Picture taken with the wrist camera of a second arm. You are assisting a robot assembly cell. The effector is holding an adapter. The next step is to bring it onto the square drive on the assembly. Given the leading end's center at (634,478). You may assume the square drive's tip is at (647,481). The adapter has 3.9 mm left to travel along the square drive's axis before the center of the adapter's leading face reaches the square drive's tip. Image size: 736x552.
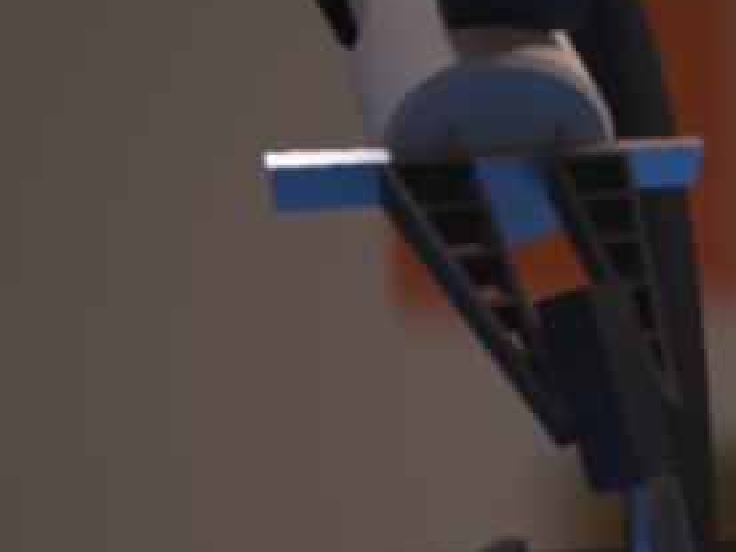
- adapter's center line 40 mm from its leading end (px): (590,328)
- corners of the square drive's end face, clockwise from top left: (617,486), (659,473), (677,476), (633,490)
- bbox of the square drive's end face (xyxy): [617, 473, 677, 490]
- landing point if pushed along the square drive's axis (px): (637,492)
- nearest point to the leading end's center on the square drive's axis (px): (643,467)

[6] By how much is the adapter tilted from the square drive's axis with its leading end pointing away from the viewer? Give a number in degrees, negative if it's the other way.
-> 0

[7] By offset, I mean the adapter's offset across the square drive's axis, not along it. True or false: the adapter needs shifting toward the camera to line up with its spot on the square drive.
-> False

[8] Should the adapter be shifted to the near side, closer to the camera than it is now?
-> No

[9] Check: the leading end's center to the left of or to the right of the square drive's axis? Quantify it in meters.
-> left, 0.003 m

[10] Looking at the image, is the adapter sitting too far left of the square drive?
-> Yes

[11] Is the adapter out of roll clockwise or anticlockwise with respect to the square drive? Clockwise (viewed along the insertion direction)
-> anticlockwise

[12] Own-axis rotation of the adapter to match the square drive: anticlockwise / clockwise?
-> clockwise

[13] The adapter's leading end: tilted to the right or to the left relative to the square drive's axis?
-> right

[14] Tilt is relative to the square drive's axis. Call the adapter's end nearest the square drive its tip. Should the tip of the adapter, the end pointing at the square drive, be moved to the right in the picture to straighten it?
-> No
